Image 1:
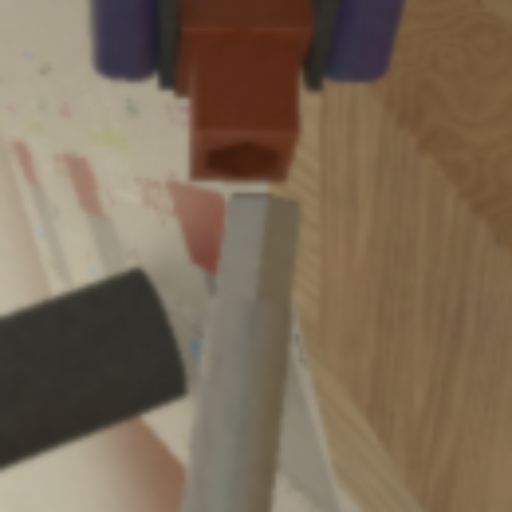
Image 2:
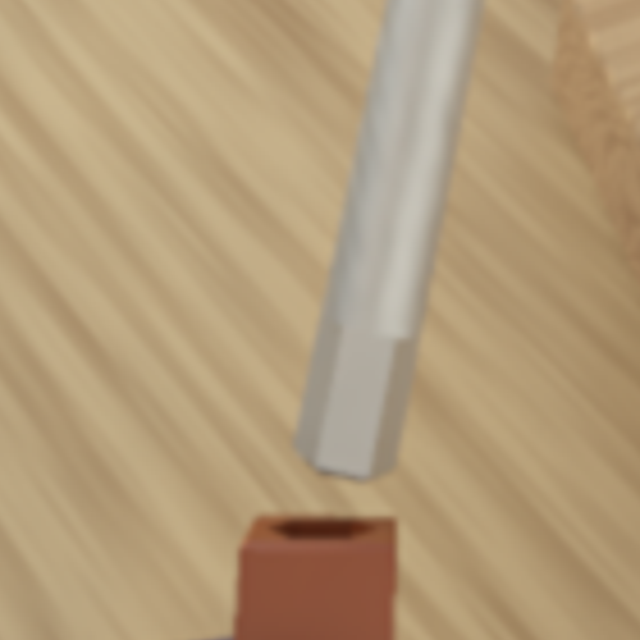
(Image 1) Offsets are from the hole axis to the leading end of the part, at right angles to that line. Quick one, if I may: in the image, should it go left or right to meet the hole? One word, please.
left
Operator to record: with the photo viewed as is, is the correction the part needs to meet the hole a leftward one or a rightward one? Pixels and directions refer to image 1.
Leftward
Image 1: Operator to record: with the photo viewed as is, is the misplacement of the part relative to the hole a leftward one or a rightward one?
Rightward
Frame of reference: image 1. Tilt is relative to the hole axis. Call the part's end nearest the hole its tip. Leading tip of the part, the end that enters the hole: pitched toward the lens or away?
Toward the lens
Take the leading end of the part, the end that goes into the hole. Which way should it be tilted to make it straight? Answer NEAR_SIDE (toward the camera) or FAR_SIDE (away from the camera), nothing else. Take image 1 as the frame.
FAR_SIDE
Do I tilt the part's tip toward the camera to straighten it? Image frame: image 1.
No.
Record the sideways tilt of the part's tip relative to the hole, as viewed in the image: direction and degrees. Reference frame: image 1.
Right, 9.1°
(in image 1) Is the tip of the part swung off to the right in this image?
Yes.
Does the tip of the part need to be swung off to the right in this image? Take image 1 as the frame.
No.
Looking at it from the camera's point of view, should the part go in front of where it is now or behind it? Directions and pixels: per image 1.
front
